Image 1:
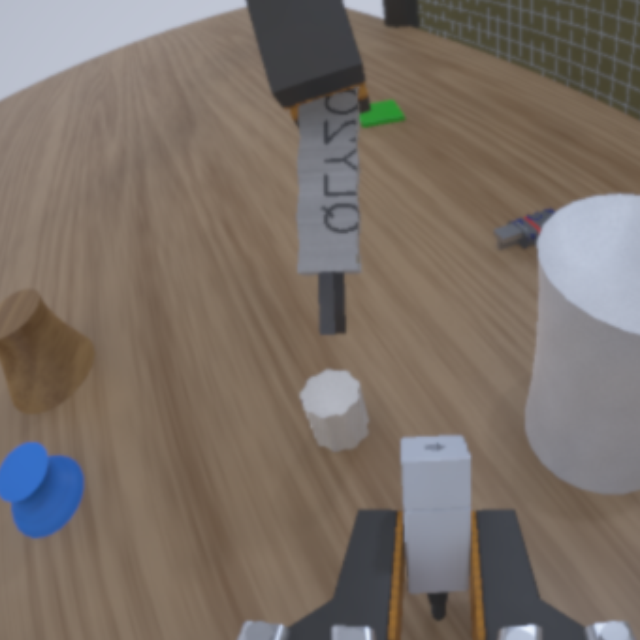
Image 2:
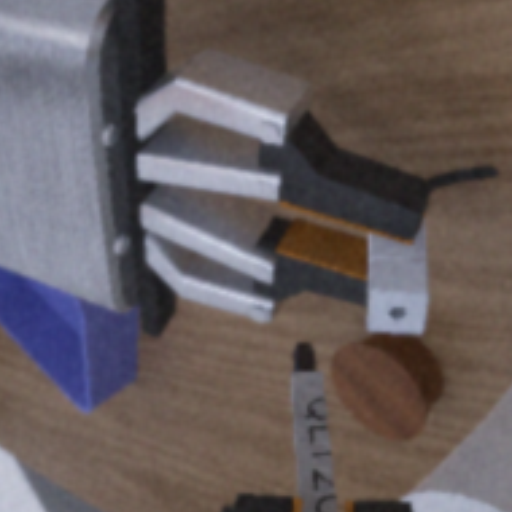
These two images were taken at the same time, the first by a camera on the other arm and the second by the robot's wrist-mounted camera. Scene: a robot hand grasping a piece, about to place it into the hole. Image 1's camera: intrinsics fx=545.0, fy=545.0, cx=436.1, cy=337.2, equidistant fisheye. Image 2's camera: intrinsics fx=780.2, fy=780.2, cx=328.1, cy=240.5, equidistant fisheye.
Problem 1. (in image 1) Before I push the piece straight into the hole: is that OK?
No. Tilt the piece's tail end 8 degrees toward the camera, pivoting on its tip. Shift the piece 1.58 cm right and 1.76 cm away from the camera. Then guide it straight in.
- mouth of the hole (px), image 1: (434,446)
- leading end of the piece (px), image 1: (332,334)
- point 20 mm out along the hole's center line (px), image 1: (431,341)
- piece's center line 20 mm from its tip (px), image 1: (329,198)
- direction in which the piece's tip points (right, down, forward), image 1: [0.03, 1.00, 0.03]
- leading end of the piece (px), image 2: (303,348)
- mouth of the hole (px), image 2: (397,313)
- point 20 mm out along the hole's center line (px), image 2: (398,388)
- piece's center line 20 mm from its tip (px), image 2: (311,443)
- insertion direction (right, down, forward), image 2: [0.05, -0.65, 0.76]
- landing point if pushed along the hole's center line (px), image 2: (313,254)
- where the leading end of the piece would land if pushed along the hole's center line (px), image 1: (343,490)
